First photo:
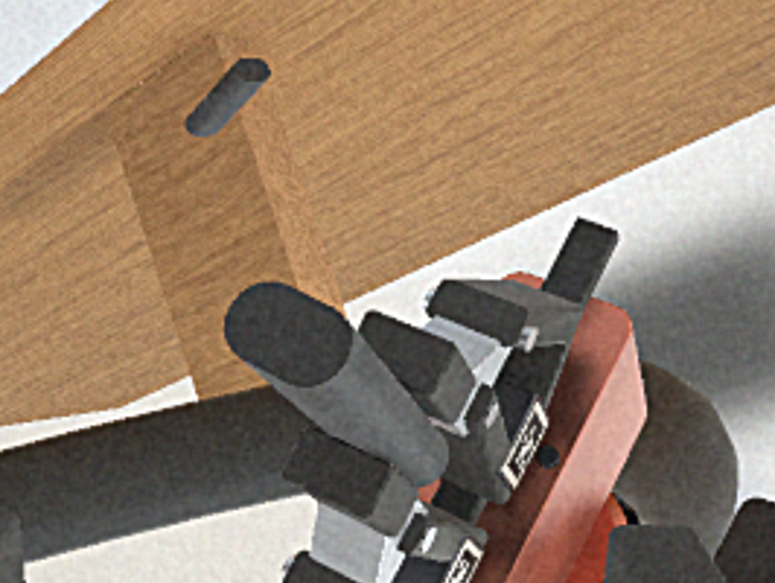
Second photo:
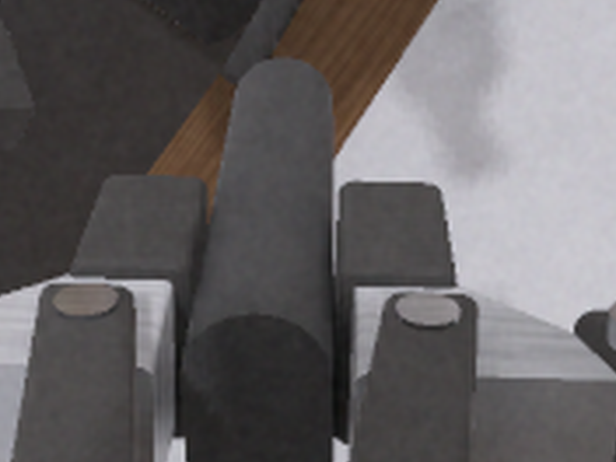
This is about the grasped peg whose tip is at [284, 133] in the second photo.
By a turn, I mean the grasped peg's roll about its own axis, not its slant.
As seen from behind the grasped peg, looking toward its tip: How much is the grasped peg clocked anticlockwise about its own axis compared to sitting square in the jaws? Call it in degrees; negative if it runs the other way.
3
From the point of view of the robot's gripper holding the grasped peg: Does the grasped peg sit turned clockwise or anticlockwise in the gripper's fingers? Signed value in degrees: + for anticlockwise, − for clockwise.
3
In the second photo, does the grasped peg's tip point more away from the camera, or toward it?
Away
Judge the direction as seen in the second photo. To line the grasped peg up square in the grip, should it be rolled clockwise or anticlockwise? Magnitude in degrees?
3° clockwise
